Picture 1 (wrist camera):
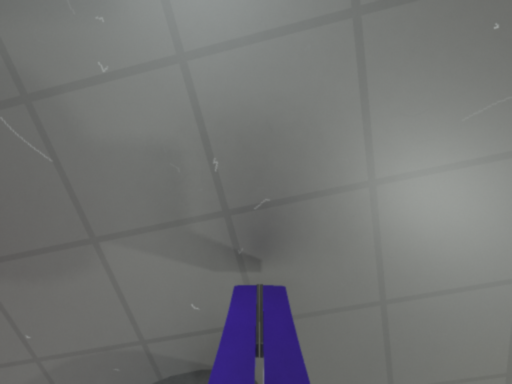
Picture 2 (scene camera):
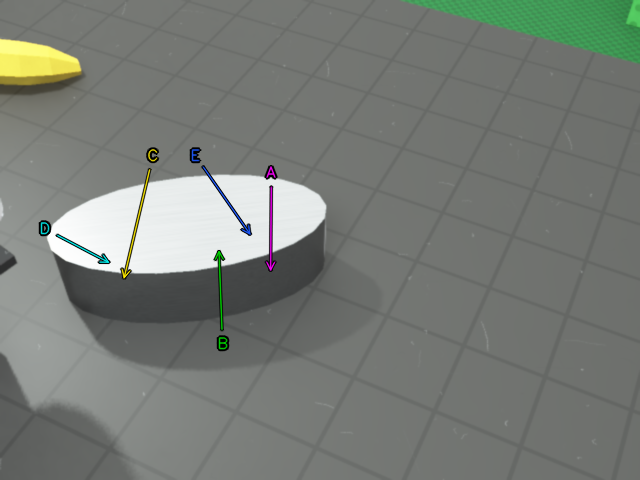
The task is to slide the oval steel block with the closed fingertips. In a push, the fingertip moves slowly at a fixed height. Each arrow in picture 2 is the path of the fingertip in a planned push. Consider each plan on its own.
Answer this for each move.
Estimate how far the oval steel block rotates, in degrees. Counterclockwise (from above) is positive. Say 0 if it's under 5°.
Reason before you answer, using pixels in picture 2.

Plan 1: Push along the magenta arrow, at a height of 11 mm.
Center of mass: (193, 247)
Path: (271, 186) to (270, 269)
Looking along the push, its line passes 41 mm left of the center of mass.
Pushing on the left turns it clockwise.
Answer: -30

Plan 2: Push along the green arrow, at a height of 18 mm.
Center of mass: (193, 247)
Path: (221, 329) to (219, 251)
Looking along the push, its line passes 13 mm right of the center of mass.
Pushing on the right turns it counterclockwise.
Answer: 19

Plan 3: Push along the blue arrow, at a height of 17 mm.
Center of mass: (193, 247)
Path: (203, 166) to (249, 233)
Looking along the push, its line passes 32 mm left of the center of mass.
Pushing on the left turns it clockwise.
Answer: -23
